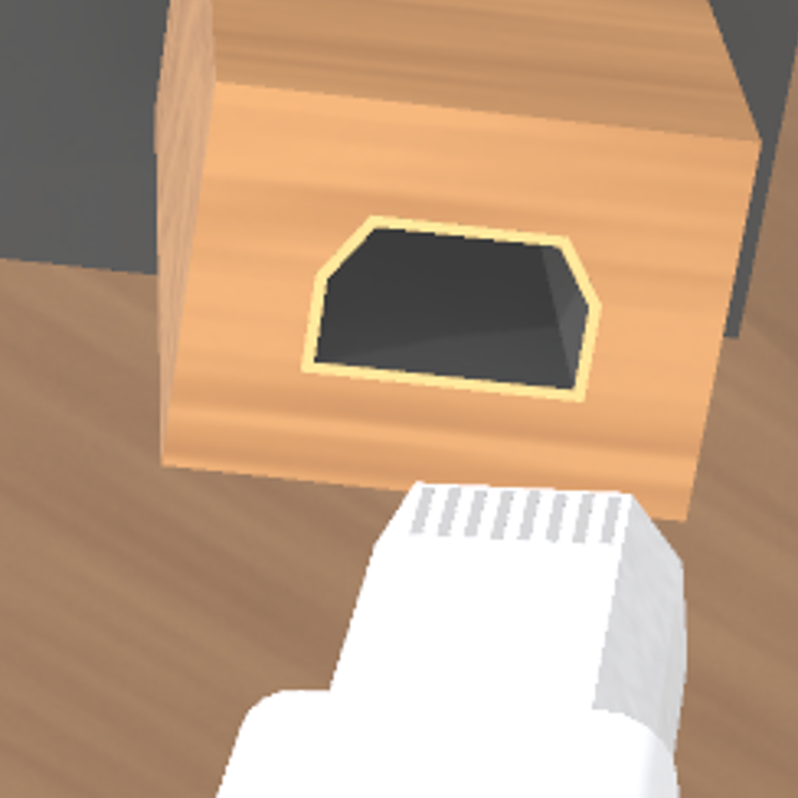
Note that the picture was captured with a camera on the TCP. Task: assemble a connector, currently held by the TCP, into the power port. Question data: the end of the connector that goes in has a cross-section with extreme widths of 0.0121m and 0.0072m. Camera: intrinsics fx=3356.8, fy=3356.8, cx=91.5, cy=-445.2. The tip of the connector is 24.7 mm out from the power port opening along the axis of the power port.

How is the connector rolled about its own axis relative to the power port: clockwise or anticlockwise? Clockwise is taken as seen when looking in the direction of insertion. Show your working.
Across its tip, its midline runs from (377, 558) to (683, 575)
Matched to the power port, that would run from (378, 529) to (681, 604)
So it's rolled about 12° anticlockwise
Answer: anticlockwise
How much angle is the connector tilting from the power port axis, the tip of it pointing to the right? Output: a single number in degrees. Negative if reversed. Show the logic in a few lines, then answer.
Tip at (528, 566)
10 mm back along its center line: (494, 715)
If it were straight, that would be at (559, 729)
The difference has a component of 61.9 px to the left
At about 27.26 px/mm, that's 61.9 / 27.26 = 2.3 mm
Its tail end leans asin(2.3 / 10) = 13° that way, so its tip points to the right
Answer: 13
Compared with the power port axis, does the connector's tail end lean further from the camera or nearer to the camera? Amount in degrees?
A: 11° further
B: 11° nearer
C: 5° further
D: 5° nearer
D
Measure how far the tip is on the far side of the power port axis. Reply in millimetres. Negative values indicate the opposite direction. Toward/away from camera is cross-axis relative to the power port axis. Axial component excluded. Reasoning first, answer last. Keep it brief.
Tip at (528, 566), power port at (455, 306)
Gap along the axis ≈ 24.7 mm
Pushed straight in, it lands at (468, 250)
Its miss has a component of 53.7 px nearer to the camera
Scale that way ≈ 18.9 px/mm
Offset = 53.7 / 18.9 = 2.8 mm
Answer: -2.8
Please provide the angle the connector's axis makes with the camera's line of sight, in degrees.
33
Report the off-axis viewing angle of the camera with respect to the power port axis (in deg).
31
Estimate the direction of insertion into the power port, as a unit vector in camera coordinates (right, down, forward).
[0.01, -0.31, 0.95]
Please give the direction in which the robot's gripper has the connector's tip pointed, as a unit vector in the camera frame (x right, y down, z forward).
[0.25, -0.27, 0.93]
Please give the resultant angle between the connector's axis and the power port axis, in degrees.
14
